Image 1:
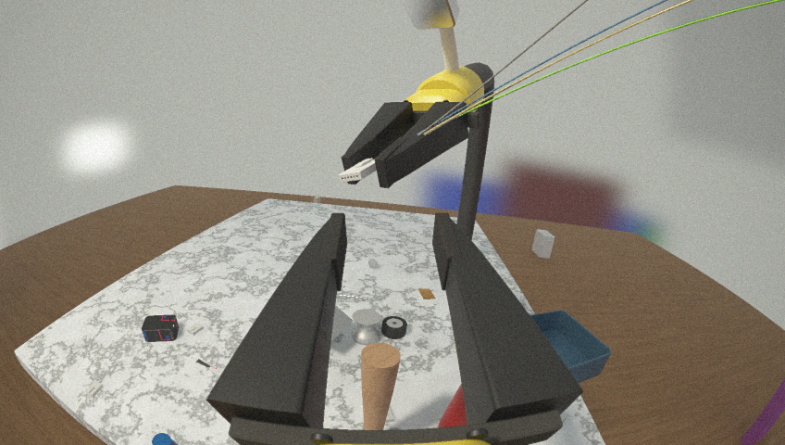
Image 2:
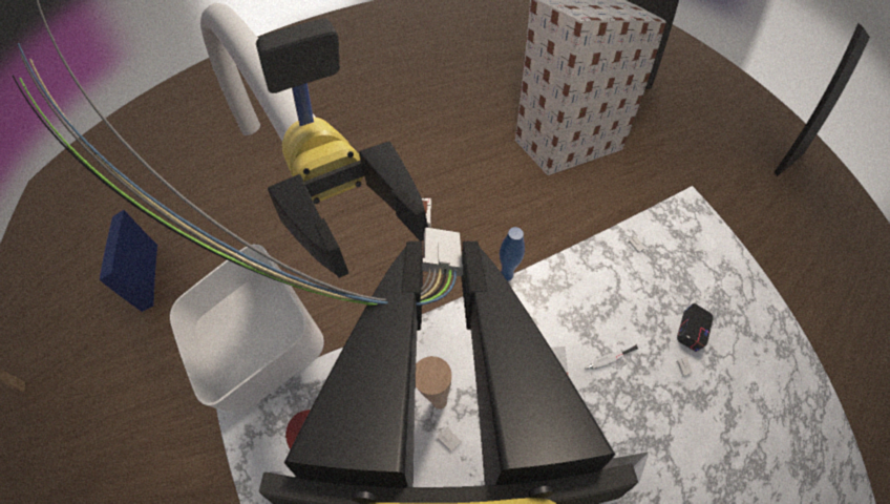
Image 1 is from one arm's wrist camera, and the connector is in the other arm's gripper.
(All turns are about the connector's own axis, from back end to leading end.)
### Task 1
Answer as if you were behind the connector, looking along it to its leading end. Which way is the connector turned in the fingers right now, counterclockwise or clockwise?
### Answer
Clockwise
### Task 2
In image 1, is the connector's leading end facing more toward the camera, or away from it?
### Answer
Toward
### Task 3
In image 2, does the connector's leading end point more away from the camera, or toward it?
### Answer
Away
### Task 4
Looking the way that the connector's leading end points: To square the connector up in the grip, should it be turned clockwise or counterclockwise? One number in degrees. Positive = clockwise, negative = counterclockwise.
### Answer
-12
